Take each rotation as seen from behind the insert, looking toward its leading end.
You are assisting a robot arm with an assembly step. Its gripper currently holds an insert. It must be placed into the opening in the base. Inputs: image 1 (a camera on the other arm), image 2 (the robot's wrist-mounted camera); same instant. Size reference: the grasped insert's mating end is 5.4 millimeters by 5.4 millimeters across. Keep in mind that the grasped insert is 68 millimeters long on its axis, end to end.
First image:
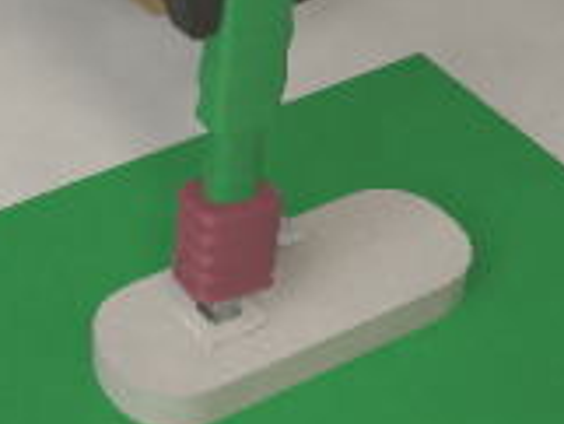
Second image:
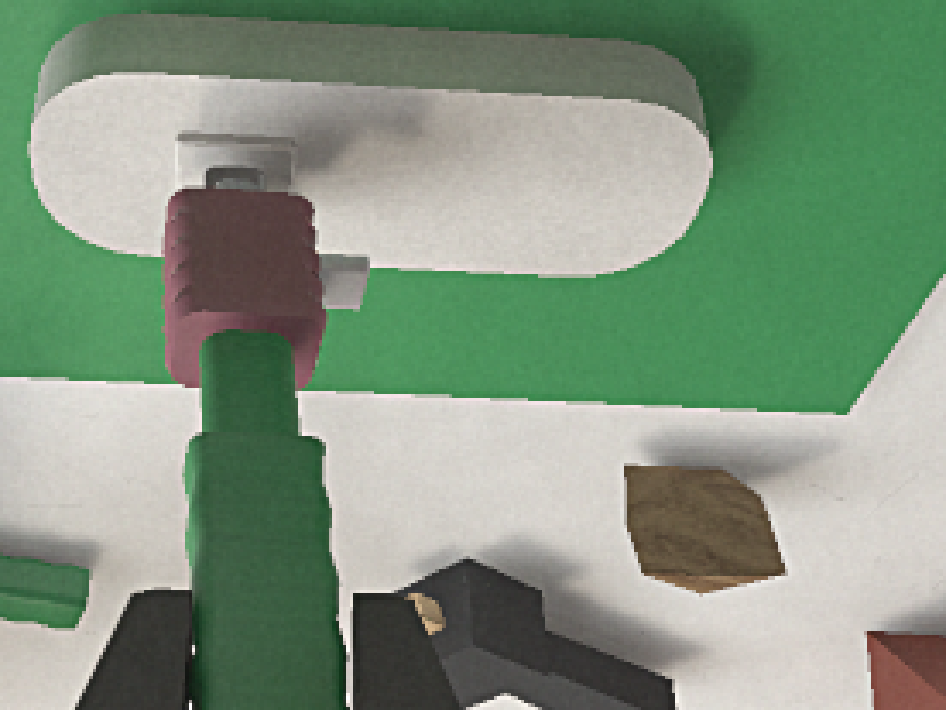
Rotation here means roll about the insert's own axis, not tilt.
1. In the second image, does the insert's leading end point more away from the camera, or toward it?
Away
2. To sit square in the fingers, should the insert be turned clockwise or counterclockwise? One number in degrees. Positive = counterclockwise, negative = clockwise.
7.5
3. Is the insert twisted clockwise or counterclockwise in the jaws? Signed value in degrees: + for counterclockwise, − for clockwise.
-7.5
